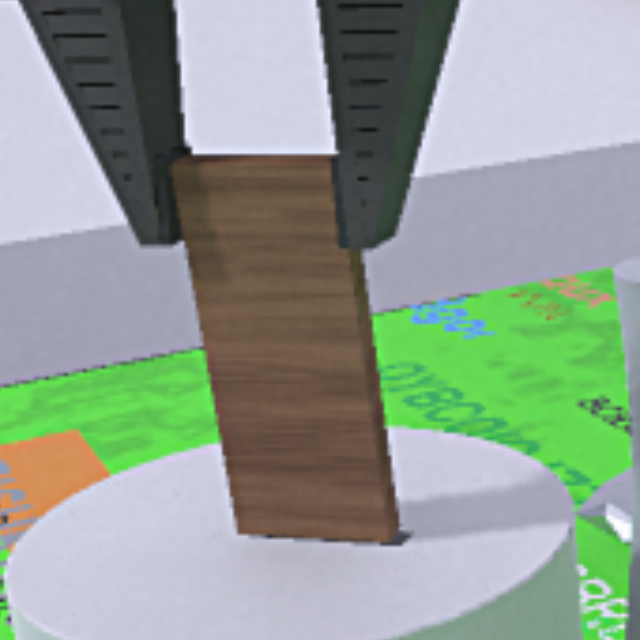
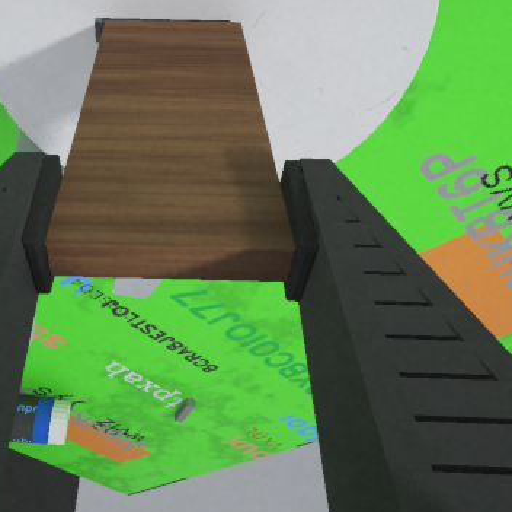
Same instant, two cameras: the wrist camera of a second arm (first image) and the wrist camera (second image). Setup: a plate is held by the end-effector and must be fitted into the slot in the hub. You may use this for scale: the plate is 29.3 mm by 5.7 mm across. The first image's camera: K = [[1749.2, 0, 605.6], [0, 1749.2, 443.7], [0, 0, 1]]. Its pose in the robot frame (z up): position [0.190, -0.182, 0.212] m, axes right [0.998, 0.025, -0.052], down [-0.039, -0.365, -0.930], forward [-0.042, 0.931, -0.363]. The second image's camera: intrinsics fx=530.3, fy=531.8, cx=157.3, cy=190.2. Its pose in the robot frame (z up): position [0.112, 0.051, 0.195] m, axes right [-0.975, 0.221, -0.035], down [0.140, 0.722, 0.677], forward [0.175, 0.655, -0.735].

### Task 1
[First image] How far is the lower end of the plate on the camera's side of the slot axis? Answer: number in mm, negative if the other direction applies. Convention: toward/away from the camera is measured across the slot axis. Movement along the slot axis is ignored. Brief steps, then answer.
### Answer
The first image: tip at (318, 531), slot at (331, 534)
The second image: tip at (172, 33), slot at (162, 32)
Let g be the gap along the axis, d the offset away from the first image's camera, and s the offset to the right in the first image
s ≈ -2.1 mm
In the first image it looks 0.8 mm out along the axis: 0.92 g + 0.4 d = 0.8
In the second image it looks 0.1 mm out along the axis: 0.44 g + 0.79 d + 0.43 s = 0.1
Solving: g = 0.4 mm, d = 1.0 mm
Answer: -1.0
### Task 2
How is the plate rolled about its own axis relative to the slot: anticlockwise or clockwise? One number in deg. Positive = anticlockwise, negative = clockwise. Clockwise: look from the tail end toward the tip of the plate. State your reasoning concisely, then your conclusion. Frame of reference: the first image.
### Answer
Across its tip, its midline runs from (244, 527) to (395, 535)
Matched to the slot, that would run from (244, 527) to (394, 535)
So it's rolled about 0°
Answer: 0
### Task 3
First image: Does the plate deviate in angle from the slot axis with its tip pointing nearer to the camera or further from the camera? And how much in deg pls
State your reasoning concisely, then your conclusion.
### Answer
If it were straight, the plate would be seen about 67° from end-on
It's seen about 64° from end-on
Its tail end leans 67 - 64 = 3° nearer to the camera, so its tip points further from the camera
Answer: Further, 3°
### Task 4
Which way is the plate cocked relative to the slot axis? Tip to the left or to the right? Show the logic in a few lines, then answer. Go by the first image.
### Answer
Tip at (318, 531)
50 mm back along its center line: (276, 267)
If it were straight, that would be at (285, 262)
The difference has a component of 9.8 px to the left
At about 6.02 px/mm, that's 9.8 / 6.02 = 1.6 mm
Its tail end leans asin(1.6 / 50) = 2° that way, so its tip points to the right
Answer: Right
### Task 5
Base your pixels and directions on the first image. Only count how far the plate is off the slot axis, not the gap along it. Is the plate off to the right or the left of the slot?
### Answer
It's off to the left.
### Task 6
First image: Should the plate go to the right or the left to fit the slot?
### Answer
It should go to the right.
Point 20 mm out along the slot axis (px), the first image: (318, 430)
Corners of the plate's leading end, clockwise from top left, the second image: (105, 19), (240, 21), (238, 46), (107, 44)
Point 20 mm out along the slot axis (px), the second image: (159, 79)
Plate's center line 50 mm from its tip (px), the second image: (170, 170)
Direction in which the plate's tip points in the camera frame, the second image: [0.03, -0.63, 0.78]
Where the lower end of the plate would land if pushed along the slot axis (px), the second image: (172, 32)
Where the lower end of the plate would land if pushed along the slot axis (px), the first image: (318, 533)
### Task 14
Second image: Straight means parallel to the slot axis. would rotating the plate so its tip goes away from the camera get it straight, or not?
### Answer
no
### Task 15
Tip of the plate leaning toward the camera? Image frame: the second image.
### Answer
No
